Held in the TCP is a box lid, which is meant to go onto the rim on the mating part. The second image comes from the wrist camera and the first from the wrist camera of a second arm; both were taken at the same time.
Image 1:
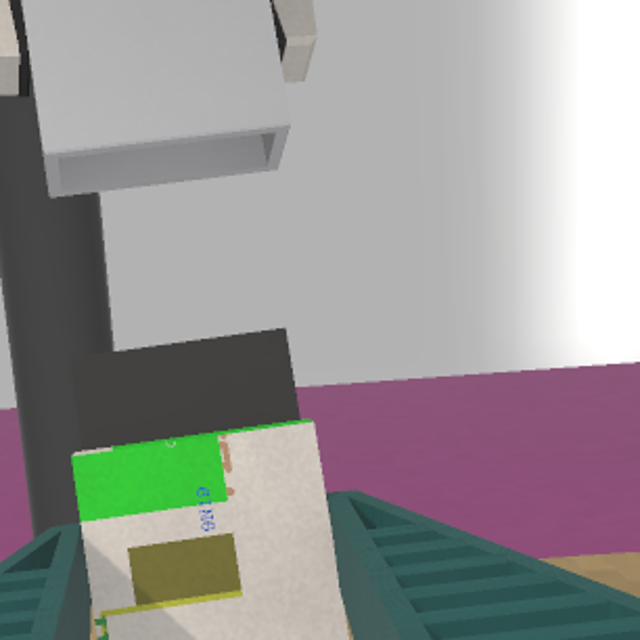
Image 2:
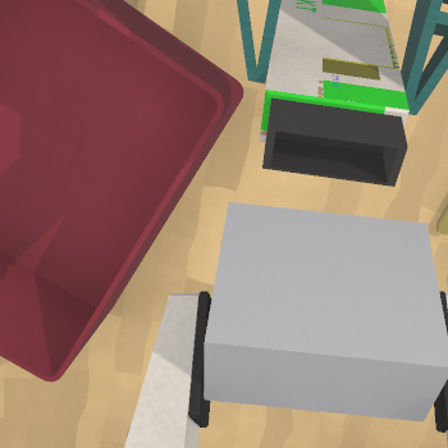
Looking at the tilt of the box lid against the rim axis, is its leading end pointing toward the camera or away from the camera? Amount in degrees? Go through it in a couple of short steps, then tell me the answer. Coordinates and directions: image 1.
Leading end at [166, 162]
20 mm back along its center line: [145, 28]
If it were straight, that would be at [145, 25]
The difference has a component of 3.1 px away from the camera
At about 3.59 px/mm, that's 3.1 / 3.59 = 0.9 mm
Its back end leans asin(0.9 / 20) = 3° that way, so its leading end points toward the camera
Answer: 3° toward
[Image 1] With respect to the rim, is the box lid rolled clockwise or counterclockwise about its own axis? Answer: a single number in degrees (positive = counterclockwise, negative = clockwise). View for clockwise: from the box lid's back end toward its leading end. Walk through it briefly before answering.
Across its leading end, its midline runs from [46, 177] to [284, 148]
Matched to the rim, that would run from [47, 178] to [285, 146]
So it's rolled about 2° counterclockwise
Answer: 2
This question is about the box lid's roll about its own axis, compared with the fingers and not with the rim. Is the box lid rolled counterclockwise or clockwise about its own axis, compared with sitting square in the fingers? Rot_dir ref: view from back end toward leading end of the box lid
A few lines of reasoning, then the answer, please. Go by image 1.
Across its leading end, its midline runs from [46, 177] to [284, 148]
Square in the fingers, that would run from [47, 169] to [281, 156]
So it's rolled about 9° clockwise
Answer: clockwise
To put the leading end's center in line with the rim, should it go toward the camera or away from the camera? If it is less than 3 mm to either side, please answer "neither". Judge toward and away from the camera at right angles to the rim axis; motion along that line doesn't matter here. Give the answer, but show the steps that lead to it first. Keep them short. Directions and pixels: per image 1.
Image 1: leading end at [166, 162], rim at [177, 351]
Image 2: leading end at [321, 242], rim at [333, 158]
Let g be the gap along the axis, d the offset away from image 1's camera, and s the offset to the right in image 1
s ≈ 2.5 mm
In image 1 it looks 25.6 mm out along the axis: 0.97 g - 0.24 d = 25.6
In image 2 it looks 14.3 mm out along the axis: 0.53 g + 0.81 d - 0.25 s = 14.3
Solving: g = 26.6 mm, d = 1.0 mm
Answer: neither
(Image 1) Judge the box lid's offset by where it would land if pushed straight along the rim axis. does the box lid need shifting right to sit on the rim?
no
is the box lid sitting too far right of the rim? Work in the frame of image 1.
yes
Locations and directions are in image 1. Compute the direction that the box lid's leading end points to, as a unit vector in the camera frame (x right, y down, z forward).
[0.15, 0.98, -0.15]
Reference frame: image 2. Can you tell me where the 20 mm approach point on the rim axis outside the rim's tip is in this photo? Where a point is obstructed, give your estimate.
[335, 217]
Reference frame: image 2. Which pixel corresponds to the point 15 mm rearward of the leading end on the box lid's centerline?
[321, 307]
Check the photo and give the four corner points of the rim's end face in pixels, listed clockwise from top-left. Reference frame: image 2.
[267, 127], [407, 147], [394, 186], [262, 168]
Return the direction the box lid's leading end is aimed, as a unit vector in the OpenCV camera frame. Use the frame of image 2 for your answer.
[0.06, -0.73, 0.68]
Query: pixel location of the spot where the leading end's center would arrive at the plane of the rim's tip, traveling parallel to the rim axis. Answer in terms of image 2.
[320, 159]
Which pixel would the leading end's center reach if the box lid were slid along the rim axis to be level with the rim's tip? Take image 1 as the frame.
[195, 350]
